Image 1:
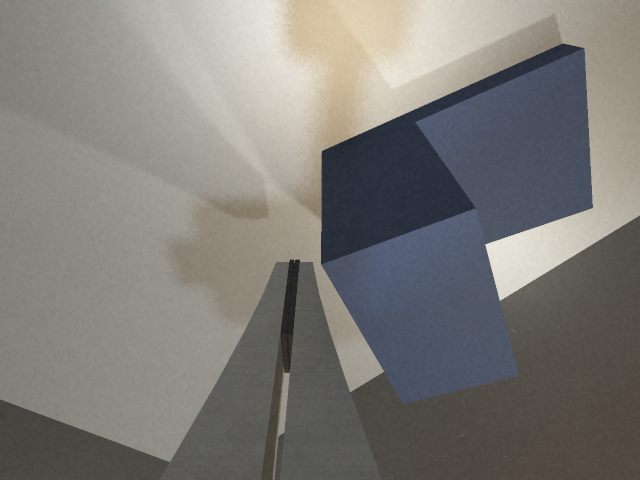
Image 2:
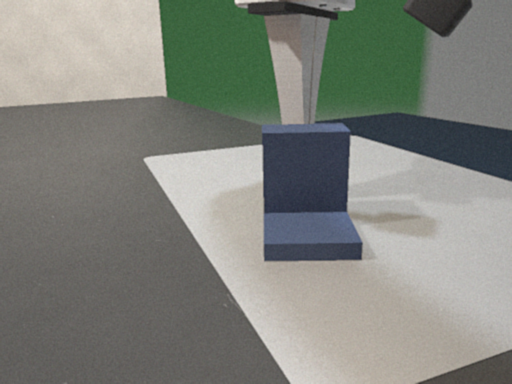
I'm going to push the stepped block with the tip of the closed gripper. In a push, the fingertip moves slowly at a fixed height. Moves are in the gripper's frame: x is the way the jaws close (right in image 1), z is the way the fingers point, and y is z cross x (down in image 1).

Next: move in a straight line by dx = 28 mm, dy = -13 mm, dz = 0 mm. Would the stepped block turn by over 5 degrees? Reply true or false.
false
